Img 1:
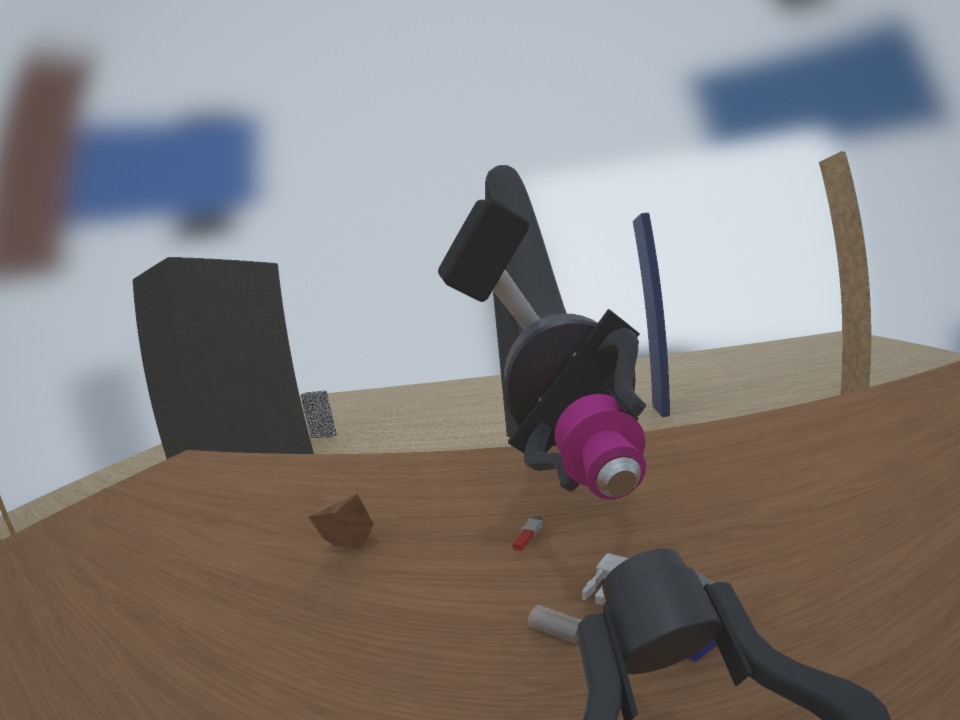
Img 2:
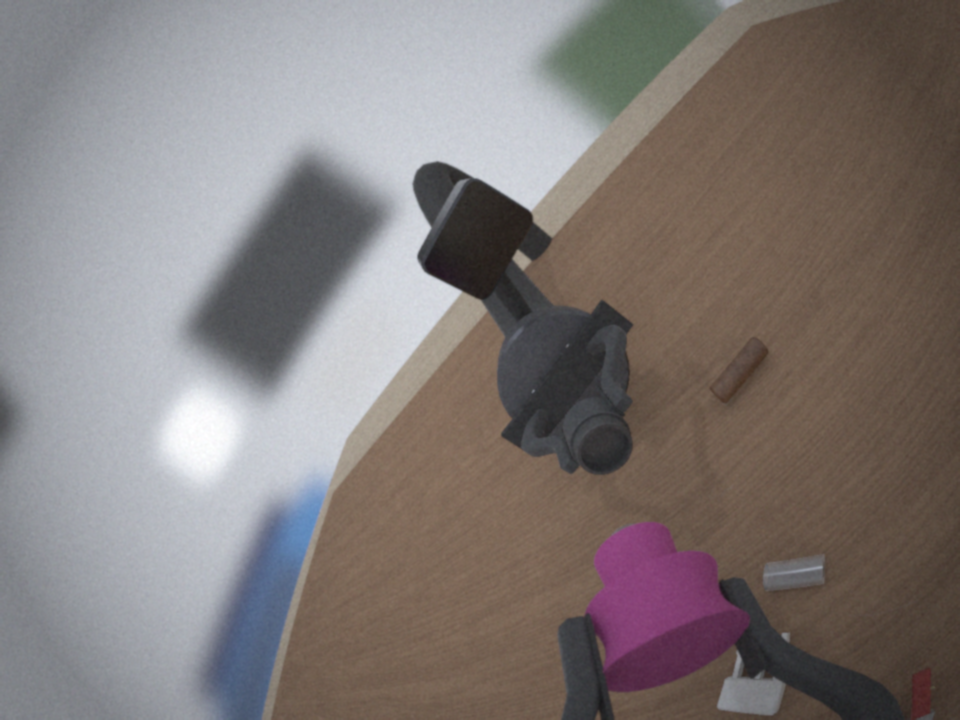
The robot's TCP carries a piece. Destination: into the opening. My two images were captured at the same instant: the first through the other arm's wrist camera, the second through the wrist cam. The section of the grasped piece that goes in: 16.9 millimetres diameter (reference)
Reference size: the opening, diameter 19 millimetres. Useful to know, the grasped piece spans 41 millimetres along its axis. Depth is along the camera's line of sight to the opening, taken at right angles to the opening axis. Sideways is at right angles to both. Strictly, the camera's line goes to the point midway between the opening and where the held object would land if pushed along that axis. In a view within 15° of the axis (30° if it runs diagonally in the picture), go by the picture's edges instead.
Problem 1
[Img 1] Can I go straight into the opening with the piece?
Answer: No. Swing the piece's rear end 6° towards the camera, pivoting on its tip. Shift the piece 5.8 mm left and 5.5 mm towards the camera. Then push it straight in.
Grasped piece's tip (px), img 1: [622, 483]
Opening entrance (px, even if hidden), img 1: [642, 575]
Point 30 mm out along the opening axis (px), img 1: [611, 502]
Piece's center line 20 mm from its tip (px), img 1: [607, 455]
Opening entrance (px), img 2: [605, 450]
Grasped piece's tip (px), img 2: [627, 536]
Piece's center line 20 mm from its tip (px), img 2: [649, 589]
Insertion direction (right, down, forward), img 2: [0.06, -0.24, 0.97]
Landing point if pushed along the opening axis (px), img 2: [597, 468]
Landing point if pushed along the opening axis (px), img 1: [665, 574]

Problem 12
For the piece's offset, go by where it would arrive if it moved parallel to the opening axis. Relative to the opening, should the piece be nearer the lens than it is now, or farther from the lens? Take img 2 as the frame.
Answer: Nearer

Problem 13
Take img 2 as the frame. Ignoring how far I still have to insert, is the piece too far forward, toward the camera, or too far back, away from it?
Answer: It's too far back.
